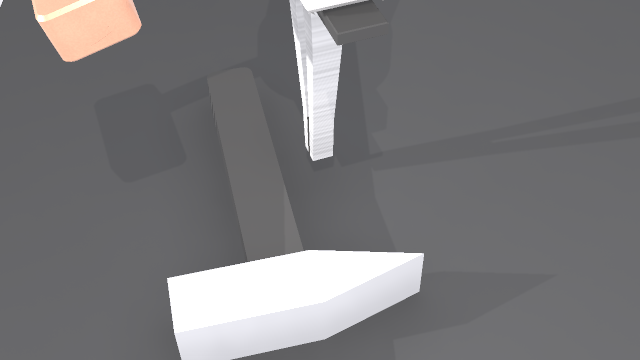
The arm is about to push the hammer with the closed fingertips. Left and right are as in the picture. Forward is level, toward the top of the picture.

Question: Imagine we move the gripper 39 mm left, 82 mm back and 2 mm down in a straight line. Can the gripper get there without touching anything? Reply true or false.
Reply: false
